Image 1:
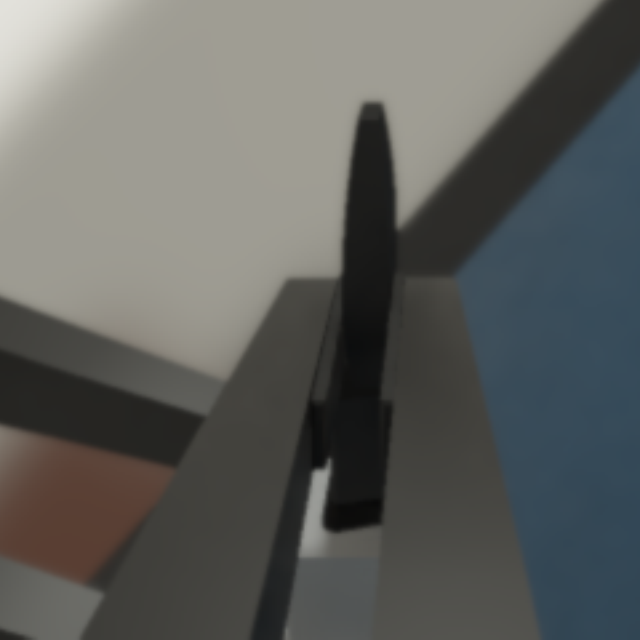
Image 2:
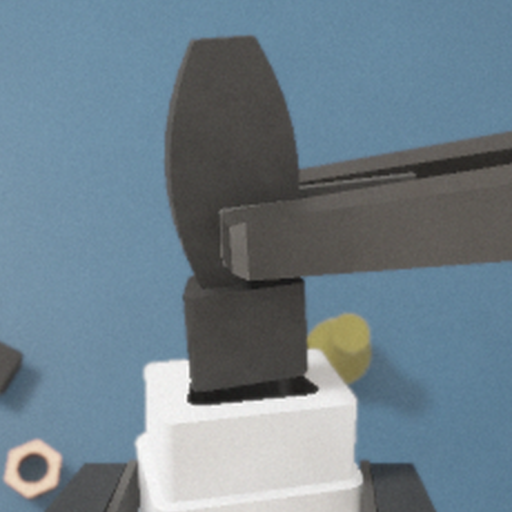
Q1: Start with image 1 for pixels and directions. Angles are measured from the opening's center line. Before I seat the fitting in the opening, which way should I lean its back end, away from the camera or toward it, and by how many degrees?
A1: Toward the camera, by 4 degrees.

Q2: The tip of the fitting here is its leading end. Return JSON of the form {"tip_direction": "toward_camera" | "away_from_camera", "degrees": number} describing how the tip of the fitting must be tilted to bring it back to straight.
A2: {"tip_direction": "away_from_camera", "degrees": 4}

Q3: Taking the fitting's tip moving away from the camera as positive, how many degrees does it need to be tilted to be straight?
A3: 4°
